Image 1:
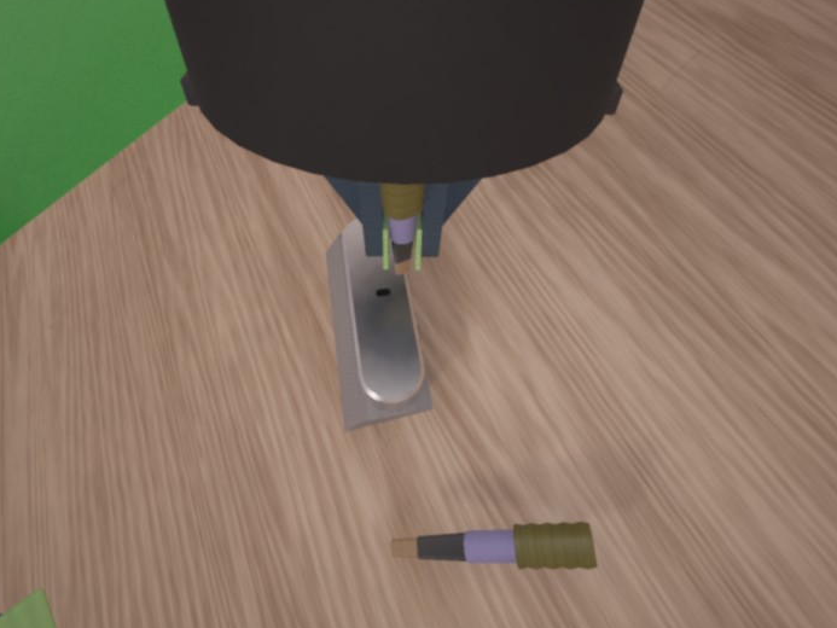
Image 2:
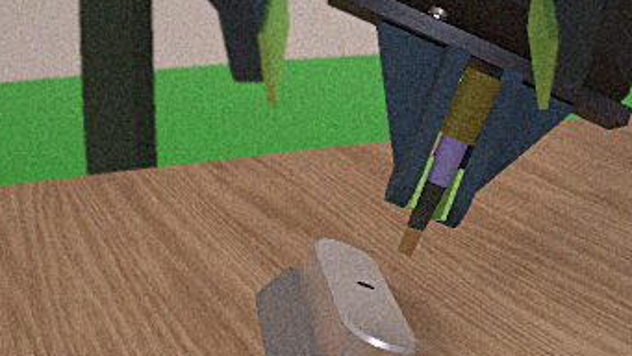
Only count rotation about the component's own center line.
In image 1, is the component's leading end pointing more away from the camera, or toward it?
Away

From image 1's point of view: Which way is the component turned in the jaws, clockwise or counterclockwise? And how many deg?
Counterclockwise, 24 deg

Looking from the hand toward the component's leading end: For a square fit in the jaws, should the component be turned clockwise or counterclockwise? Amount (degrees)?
Clockwise, 24 deg

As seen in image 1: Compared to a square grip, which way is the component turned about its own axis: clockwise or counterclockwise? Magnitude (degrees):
Counterclockwise, 24 deg
